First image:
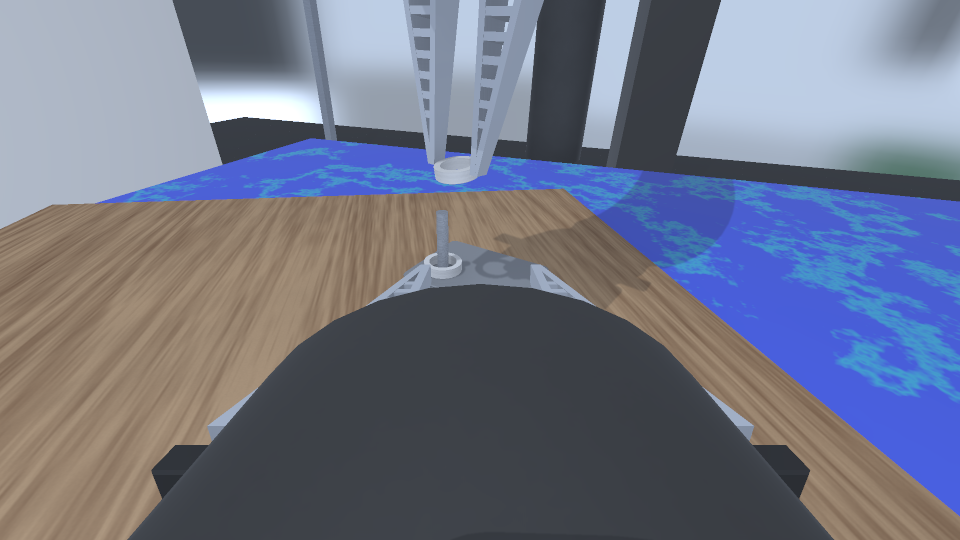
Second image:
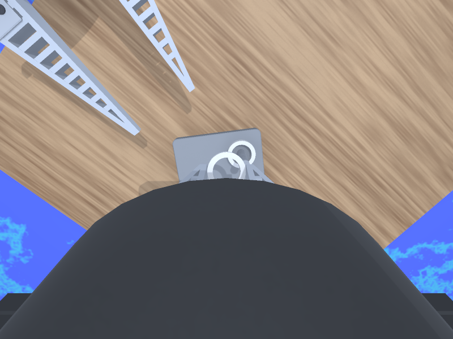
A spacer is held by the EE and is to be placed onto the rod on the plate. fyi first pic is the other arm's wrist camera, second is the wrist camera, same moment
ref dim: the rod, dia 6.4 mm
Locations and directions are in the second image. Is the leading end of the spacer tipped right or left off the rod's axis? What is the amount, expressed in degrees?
left, 2°
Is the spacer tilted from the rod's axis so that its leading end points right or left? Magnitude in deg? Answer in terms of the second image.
left, 2°
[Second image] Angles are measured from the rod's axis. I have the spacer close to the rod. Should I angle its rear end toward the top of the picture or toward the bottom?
Bottom
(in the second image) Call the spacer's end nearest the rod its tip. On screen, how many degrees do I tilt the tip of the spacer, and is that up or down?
9°, up
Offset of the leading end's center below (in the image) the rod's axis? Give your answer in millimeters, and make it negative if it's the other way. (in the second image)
-2.9
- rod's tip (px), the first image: (442, 212)
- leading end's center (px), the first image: (457, 175)
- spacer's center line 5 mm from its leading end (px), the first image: (456, 165)
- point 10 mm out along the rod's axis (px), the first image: (441, 194)
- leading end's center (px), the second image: (226, 170)
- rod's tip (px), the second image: (244, 164)
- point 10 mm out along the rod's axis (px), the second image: (246, 168)
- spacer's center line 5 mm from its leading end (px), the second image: (226, 171)
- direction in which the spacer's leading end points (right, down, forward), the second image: [-0.07, -0.13, 0.99]
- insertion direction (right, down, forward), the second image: [-0.02, -0.27, 0.96]
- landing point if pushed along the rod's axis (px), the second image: (225, 160)
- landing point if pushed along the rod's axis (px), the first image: (457, 219)
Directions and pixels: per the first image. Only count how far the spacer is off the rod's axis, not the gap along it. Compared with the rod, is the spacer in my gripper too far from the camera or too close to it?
It's too close to the camera.
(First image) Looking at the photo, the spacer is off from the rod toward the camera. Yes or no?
Yes
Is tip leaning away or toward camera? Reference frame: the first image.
away
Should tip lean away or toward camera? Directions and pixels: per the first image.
toward
